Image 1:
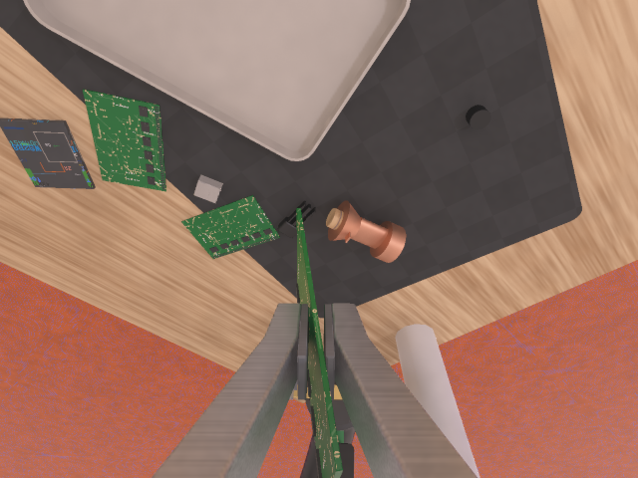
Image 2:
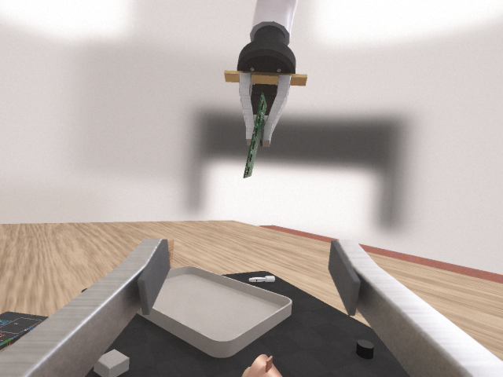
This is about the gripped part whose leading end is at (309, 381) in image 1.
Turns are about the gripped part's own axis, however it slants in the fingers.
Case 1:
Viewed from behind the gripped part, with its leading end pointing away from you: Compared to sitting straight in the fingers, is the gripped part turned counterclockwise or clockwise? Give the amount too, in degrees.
8 deg counterclockwise

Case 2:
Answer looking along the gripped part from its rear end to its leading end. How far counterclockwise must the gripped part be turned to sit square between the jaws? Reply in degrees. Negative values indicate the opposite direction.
-8

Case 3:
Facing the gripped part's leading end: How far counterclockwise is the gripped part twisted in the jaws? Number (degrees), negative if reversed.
-8

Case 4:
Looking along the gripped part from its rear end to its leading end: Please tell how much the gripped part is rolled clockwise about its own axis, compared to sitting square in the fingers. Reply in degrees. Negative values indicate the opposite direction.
-8
